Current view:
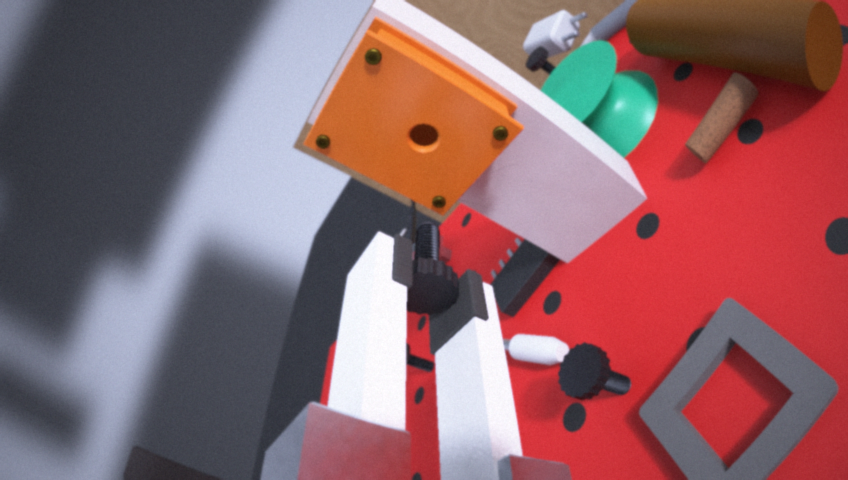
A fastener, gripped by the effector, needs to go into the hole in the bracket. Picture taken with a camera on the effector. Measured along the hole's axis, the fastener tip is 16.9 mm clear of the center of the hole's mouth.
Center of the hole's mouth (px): (423, 138)
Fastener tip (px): (428, 230)
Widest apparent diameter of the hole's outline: 29 px
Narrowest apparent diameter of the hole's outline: 25 px
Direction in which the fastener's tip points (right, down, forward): [0.04, -0.68, 0.73]
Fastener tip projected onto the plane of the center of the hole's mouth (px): (429, 197)

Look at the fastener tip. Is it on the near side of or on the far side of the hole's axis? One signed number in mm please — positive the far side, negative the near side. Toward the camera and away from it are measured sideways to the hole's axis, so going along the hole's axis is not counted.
24.6

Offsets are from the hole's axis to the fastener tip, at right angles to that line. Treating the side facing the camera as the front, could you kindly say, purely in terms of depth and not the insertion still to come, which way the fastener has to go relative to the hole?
Toward the front

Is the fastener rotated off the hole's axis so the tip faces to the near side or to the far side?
Far side
